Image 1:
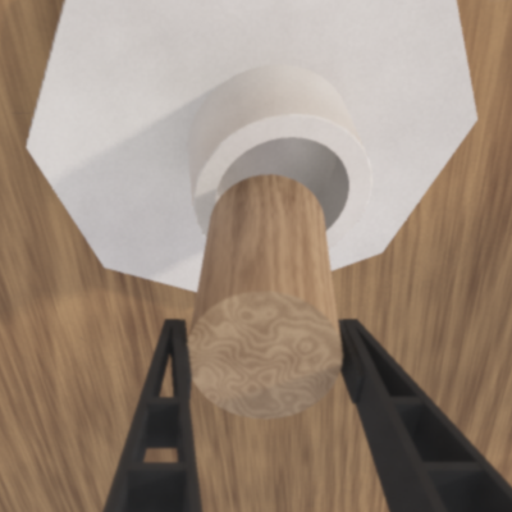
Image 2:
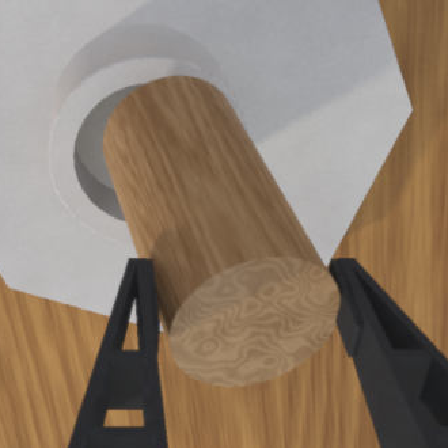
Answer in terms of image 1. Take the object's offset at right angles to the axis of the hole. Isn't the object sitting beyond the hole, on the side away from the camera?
Yes
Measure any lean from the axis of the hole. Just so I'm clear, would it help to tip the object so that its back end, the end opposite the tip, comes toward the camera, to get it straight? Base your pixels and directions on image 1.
No
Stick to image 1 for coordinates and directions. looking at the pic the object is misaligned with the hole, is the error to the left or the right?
to the left
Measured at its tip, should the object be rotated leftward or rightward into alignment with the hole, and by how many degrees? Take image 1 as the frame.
Leftward, 5°
